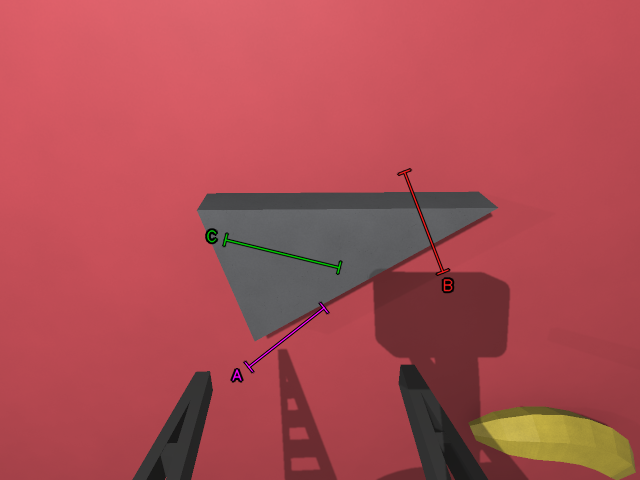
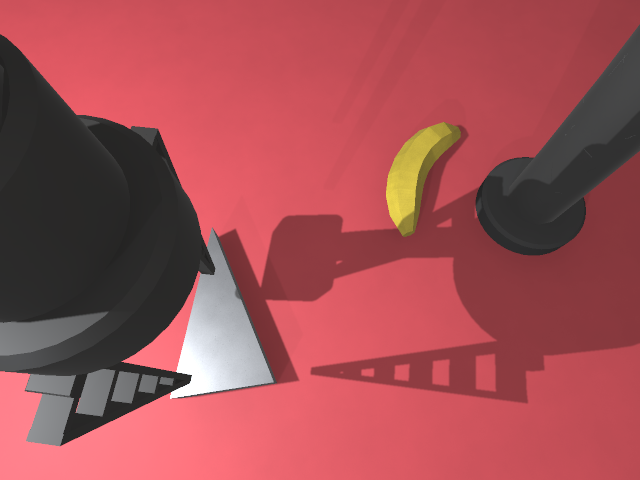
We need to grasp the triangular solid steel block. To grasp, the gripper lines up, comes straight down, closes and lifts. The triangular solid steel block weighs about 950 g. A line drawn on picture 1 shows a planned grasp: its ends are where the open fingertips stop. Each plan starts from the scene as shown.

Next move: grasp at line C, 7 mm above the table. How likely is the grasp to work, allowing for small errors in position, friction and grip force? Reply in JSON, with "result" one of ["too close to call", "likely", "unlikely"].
{"result": "unlikely"}

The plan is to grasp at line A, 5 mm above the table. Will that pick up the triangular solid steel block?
No.
